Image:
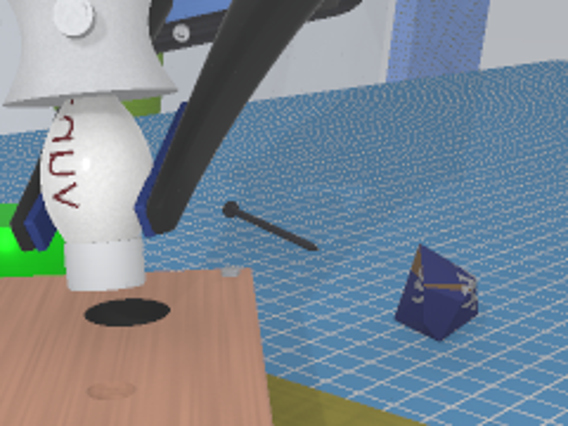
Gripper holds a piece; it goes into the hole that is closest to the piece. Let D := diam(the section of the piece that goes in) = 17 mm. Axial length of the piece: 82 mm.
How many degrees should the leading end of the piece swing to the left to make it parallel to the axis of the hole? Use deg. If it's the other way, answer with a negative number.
+1

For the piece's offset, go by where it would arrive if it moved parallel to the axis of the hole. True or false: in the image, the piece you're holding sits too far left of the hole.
True

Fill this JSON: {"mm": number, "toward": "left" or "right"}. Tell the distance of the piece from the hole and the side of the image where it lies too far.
{"mm": 4.1, "toward": "left"}

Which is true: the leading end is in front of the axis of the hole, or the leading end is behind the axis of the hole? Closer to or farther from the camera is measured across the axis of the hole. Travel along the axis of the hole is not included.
In front

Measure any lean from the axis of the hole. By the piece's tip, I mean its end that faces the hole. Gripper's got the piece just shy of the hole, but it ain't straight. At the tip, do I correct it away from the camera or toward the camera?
Away
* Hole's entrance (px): [127, 312]
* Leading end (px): [106, 286]
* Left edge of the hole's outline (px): [85, 314]
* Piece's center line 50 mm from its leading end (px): [85, 42]
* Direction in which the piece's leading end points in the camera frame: [0.08, 0.97, 0.25]
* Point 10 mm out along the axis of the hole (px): [124, 270]
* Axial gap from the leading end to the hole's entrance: 10.1 mm
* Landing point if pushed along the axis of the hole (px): [109, 330]
